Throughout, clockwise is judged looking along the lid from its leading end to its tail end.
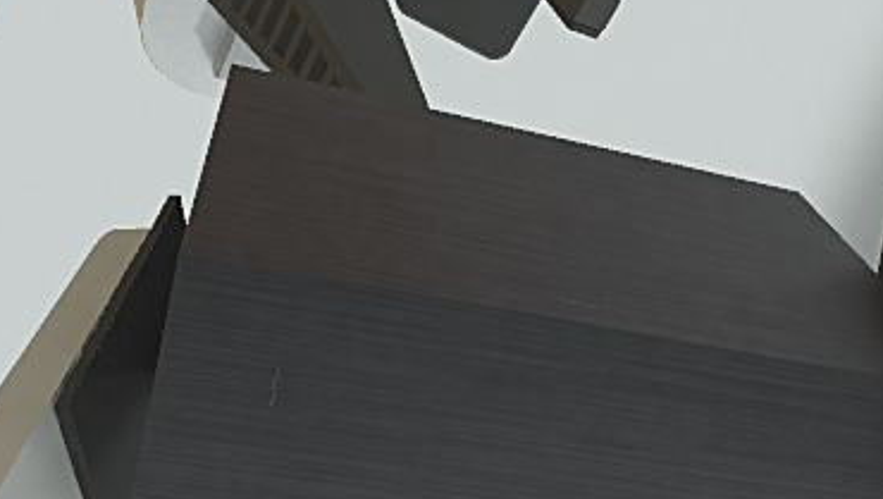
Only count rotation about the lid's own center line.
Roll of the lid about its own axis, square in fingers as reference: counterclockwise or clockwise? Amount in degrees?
17 deg counterclockwise
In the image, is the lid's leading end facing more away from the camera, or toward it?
Away
